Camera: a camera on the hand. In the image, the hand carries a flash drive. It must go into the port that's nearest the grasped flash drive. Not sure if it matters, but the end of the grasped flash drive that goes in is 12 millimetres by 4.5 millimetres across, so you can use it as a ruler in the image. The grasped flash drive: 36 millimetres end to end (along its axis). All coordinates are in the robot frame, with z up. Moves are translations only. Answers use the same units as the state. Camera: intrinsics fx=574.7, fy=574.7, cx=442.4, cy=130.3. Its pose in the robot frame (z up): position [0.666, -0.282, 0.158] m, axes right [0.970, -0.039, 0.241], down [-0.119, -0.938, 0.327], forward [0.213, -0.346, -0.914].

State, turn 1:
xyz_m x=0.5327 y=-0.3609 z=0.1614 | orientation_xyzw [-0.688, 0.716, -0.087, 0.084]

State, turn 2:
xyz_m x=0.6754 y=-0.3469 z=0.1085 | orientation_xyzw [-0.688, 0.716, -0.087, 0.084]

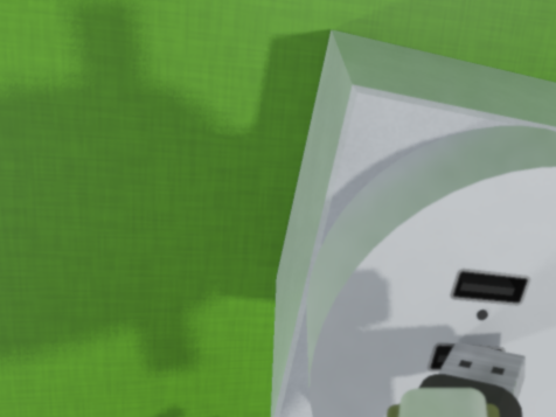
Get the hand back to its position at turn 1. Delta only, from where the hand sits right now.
x=-0.1427 y=-0.0140 z=0.0529
